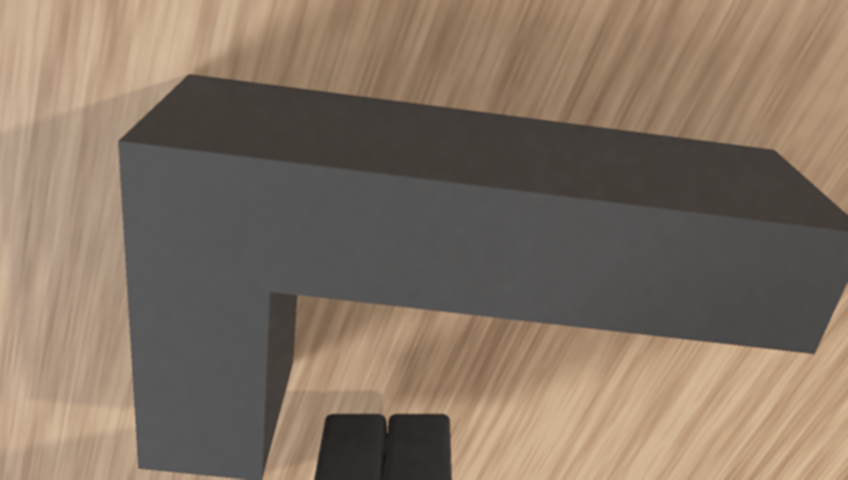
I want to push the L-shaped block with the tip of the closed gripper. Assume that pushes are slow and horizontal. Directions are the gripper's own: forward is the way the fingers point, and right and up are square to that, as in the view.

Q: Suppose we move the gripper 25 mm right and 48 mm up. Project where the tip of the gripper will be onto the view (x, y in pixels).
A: [588, 131]

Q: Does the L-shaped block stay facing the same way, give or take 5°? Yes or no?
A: No

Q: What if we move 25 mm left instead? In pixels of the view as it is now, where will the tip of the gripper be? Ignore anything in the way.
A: [223, 440]

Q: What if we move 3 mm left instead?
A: [368, 439]
